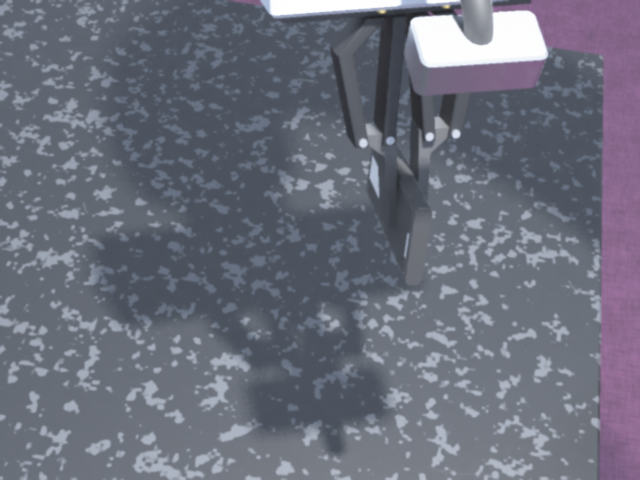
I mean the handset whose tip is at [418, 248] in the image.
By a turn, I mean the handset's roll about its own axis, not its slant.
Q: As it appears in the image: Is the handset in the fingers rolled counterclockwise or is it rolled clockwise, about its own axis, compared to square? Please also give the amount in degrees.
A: Clockwise, 4.8 deg
